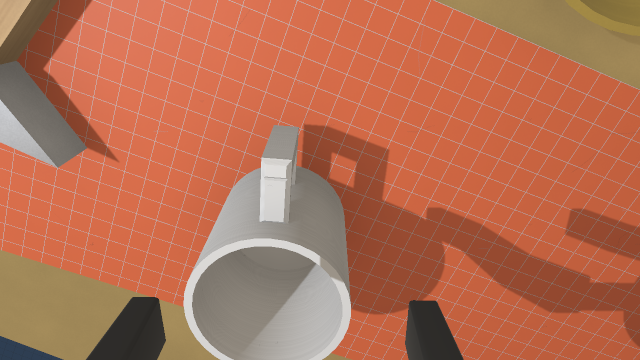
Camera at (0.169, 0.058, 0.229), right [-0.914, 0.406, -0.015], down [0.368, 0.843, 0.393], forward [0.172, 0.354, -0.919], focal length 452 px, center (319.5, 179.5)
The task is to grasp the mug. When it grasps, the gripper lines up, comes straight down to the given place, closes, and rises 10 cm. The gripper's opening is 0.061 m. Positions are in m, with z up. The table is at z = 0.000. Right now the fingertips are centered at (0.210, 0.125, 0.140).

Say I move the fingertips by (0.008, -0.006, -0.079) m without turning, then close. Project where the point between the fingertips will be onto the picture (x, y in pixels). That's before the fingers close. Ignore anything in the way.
(277, 185)

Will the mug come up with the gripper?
Yes

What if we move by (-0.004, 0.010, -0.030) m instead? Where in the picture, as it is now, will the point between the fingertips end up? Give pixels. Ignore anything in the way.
(315, 275)
